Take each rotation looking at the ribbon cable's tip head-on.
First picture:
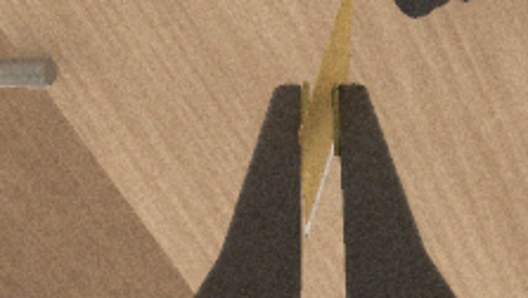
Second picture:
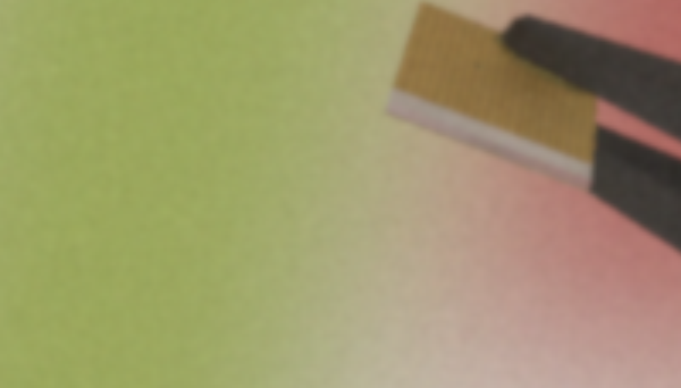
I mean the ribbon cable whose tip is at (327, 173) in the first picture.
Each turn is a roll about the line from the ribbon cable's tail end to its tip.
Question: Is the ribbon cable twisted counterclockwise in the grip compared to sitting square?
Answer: yes
